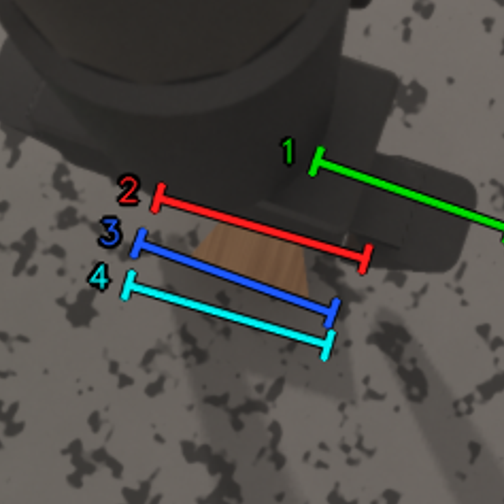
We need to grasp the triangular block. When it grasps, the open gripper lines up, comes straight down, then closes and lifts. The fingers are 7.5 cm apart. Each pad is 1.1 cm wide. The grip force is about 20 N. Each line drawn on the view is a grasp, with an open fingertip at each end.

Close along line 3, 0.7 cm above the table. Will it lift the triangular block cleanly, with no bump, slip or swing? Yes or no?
Yes
